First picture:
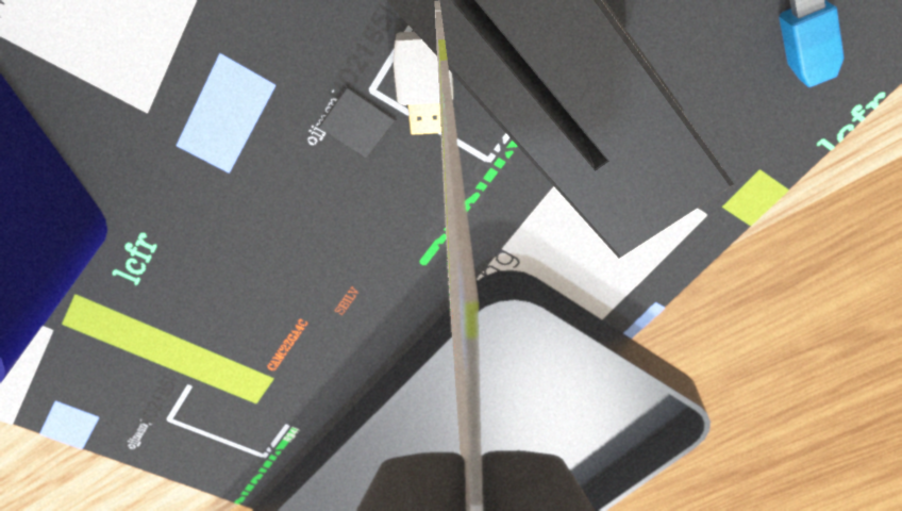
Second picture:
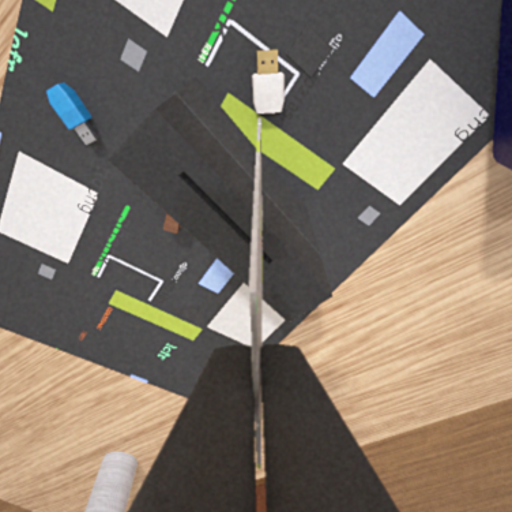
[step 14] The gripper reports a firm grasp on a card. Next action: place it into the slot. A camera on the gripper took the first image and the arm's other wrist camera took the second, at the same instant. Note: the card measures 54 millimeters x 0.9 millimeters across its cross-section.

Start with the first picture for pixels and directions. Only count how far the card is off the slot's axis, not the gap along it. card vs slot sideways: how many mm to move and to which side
14.5 mm, right
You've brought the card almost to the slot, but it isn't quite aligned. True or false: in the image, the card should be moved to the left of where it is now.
False
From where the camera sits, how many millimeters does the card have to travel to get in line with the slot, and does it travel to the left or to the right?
14.5 mm, to the right
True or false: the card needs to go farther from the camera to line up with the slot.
False
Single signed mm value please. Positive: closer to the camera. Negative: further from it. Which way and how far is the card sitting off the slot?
-14.1
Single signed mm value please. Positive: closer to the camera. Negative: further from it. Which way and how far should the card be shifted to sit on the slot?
14.1
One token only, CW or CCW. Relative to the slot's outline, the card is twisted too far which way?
CW
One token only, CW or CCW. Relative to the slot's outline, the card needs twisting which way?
CCW
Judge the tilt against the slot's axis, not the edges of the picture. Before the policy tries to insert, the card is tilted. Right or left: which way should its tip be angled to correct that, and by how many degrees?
Right, 2 degrees
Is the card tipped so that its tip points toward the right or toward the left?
Its tip points toward the left.
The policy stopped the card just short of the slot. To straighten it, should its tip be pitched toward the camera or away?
Its tip should be pitched toward the camera.
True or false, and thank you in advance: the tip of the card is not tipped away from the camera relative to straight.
False
